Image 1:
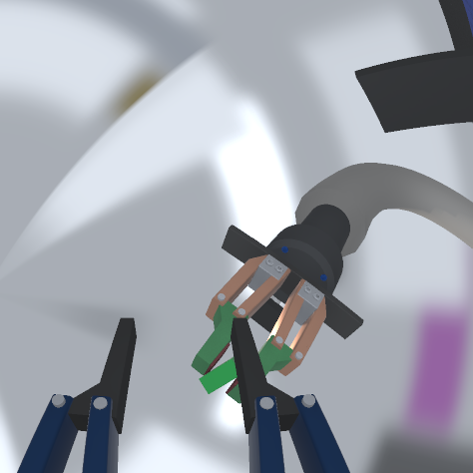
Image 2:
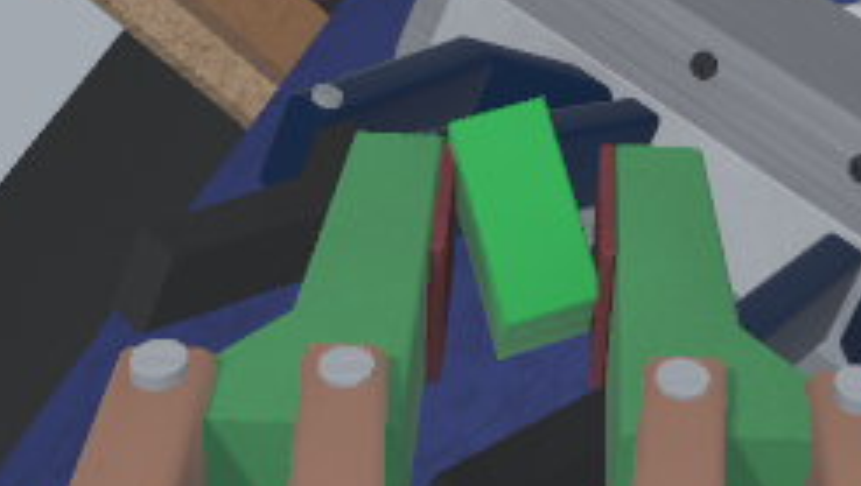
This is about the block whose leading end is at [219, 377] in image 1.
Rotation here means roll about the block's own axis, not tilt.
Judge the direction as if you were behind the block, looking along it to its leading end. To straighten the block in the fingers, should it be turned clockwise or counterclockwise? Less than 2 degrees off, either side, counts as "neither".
clockwise

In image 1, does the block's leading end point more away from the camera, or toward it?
toward
